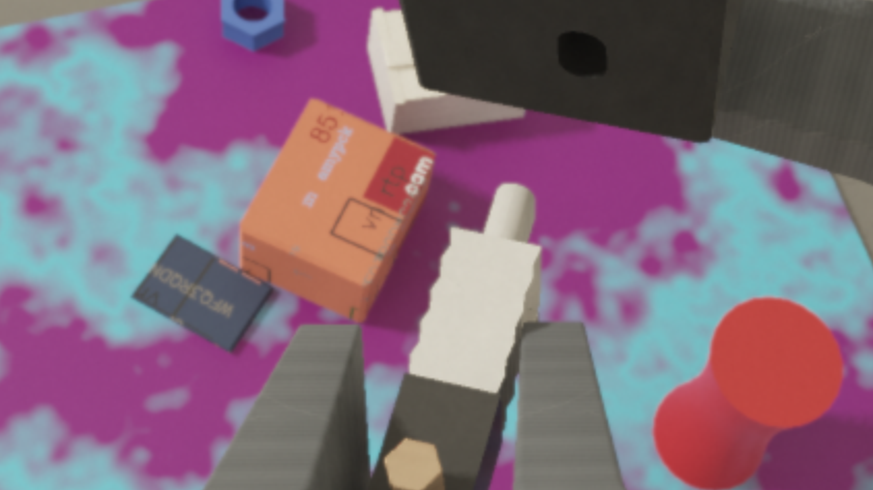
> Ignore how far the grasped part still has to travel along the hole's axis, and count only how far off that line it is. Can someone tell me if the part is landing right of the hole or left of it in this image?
It's landing left of it.

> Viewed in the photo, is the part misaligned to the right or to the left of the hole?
Left

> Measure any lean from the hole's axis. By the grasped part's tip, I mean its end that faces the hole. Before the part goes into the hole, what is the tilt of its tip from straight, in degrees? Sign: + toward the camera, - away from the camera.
-6°

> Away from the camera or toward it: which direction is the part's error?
Away from the camera.

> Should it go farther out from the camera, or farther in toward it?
Farther in toward the camera, 8 mm.

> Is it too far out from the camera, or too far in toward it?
Too far out from the camera, 8 mm.
